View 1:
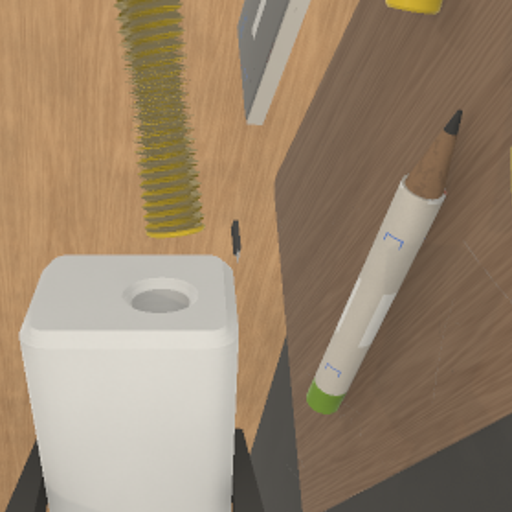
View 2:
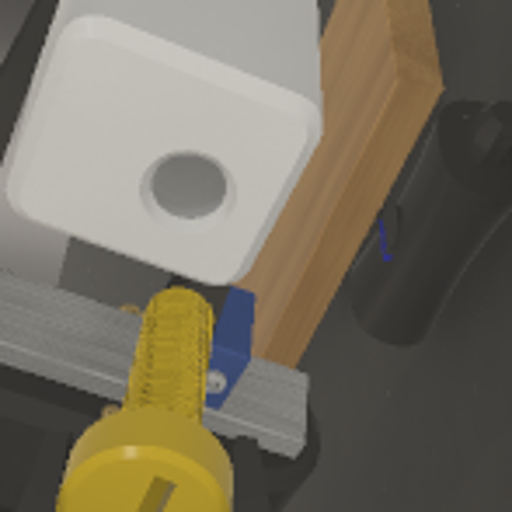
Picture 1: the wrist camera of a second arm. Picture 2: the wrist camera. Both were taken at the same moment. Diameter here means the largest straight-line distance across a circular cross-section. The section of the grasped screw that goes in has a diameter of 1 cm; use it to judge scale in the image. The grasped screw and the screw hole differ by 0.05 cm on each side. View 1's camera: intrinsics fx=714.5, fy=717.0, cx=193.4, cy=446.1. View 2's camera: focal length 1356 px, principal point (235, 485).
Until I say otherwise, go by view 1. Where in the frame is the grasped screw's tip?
(175, 232)
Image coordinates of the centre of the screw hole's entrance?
(160, 294)
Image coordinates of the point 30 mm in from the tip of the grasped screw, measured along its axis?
(149, 15)
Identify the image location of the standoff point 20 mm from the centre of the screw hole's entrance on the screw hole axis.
(156, 185)
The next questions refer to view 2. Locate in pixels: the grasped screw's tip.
(179, 318)
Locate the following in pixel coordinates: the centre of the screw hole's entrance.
(188, 193)
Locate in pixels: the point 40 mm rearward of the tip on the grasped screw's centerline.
(154, 460)
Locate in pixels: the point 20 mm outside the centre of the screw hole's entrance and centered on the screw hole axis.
(181, 277)
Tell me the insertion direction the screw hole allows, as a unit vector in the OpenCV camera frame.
[0.02, -0.71, 0.70]
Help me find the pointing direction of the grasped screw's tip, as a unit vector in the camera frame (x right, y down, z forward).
[0.04, -0.52, 0.85]
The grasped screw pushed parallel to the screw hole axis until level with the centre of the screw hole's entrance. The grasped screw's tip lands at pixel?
(184, 251)
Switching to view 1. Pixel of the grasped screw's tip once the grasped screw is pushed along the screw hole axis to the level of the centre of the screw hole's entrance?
(177, 320)
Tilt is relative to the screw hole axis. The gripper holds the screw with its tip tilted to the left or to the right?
The tip is tilted to the right.
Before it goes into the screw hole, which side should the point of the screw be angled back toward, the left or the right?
It should be angled back toward the left.
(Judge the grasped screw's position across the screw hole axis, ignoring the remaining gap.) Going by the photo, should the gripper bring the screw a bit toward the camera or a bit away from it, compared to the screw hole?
A bit away from the camera, 10 mm.
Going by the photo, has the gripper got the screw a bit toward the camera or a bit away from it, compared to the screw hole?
A bit toward the camera, 10 mm.
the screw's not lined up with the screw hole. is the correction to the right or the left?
to the left
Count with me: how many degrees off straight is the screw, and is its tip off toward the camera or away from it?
13 degrees, toward the camera.
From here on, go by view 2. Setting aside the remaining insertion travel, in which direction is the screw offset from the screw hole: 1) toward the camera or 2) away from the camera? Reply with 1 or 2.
2
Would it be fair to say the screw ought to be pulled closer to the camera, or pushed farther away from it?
pulled
